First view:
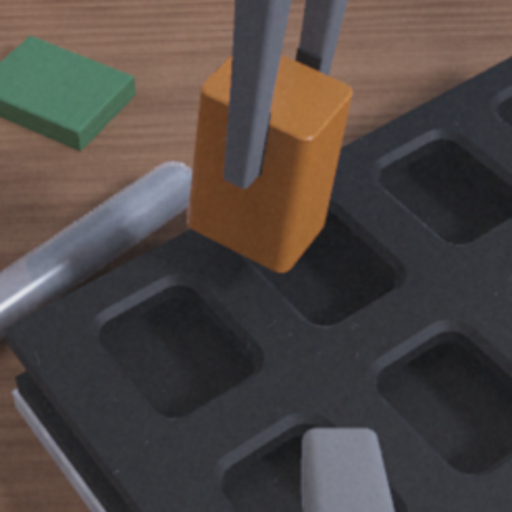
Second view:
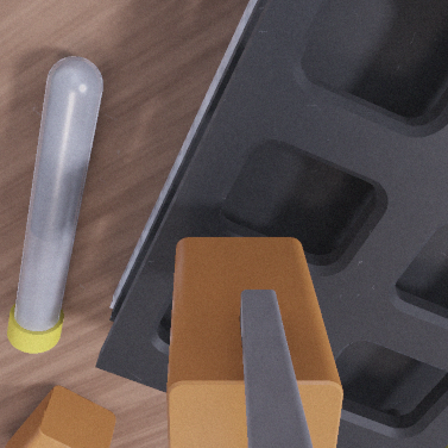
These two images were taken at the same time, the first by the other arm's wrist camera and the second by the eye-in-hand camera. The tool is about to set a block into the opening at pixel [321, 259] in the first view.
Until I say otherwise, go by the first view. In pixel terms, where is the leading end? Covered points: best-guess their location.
[255, 223]
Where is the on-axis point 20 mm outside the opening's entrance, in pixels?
[324, 206]
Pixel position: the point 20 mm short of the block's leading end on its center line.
[264, 166]
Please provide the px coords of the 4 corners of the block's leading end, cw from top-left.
[229, 174], [325, 221], [283, 275], [184, 224]
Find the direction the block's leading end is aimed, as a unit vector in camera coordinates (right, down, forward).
[-0.09, 0.72, 0.69]
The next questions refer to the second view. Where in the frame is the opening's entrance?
[297, 212]
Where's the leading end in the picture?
[237, 277]
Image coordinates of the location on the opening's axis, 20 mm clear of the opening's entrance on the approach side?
[302, 261]
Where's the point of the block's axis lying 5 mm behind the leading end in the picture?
[239, 290]
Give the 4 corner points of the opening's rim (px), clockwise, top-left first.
[259, 139], [388, 194], [331, 276], [211, 228]
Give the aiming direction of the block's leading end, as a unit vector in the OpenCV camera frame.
[0.00, -0.42, 0.91]
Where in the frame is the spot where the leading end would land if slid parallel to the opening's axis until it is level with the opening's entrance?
[239, 240]
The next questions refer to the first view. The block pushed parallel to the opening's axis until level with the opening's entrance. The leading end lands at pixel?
[255, 262]
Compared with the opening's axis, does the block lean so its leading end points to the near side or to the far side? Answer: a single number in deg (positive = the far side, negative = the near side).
-1.1
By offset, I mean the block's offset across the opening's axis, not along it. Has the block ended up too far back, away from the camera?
No
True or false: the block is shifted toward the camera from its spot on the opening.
True
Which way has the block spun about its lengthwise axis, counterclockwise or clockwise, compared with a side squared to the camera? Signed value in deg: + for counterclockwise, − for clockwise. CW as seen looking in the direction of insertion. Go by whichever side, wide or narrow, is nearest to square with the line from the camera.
-23.4
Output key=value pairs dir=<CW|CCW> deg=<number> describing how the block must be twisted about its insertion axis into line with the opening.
dir=CW deg=23.0
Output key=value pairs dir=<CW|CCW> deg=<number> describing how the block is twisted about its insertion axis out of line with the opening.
dir=CCW deg=23.0
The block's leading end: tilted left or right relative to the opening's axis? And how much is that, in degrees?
6.1° left
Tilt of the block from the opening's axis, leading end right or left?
left
